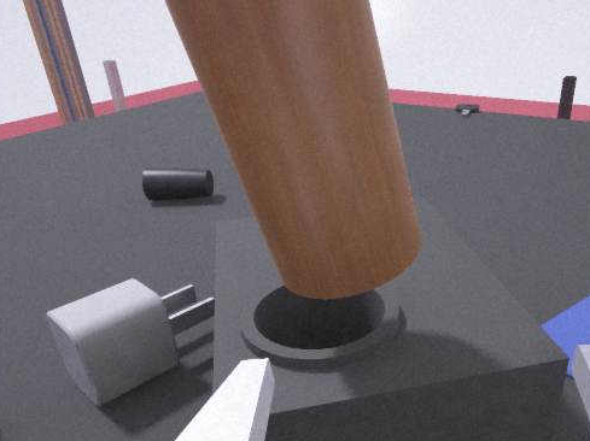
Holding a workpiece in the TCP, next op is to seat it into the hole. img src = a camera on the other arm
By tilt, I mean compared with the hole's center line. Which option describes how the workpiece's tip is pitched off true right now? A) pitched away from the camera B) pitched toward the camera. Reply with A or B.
A

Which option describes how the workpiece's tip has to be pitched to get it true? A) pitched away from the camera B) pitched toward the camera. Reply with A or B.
B

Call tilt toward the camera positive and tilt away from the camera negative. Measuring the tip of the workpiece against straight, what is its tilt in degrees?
-4°

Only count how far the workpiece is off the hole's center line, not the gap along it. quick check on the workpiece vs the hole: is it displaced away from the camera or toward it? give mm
toward the camera, 11.1 mm

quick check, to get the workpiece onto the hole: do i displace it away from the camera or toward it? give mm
away from the camera, 11.1 mm

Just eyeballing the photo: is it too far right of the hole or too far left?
It's too far right.

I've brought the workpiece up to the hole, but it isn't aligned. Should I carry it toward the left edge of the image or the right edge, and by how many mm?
The left edge, 7.7 mm

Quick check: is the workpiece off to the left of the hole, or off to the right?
It's off to the right.

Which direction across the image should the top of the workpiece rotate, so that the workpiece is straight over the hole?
Right

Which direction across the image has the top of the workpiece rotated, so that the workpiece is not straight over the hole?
Left

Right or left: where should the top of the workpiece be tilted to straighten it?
right
